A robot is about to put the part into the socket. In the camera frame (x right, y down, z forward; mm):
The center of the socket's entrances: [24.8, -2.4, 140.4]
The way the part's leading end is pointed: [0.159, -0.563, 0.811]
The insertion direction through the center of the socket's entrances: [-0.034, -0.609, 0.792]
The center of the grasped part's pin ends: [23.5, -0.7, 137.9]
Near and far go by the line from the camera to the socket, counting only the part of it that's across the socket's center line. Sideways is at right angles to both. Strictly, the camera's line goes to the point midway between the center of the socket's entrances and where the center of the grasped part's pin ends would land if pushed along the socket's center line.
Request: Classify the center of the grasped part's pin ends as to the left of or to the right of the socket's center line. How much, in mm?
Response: 1 mm left
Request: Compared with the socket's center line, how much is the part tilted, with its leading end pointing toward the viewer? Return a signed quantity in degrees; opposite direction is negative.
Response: -6
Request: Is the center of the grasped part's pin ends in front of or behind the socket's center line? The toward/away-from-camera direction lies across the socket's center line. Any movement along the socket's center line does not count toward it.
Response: In front
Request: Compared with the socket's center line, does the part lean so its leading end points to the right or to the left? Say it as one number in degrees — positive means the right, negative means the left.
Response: 10
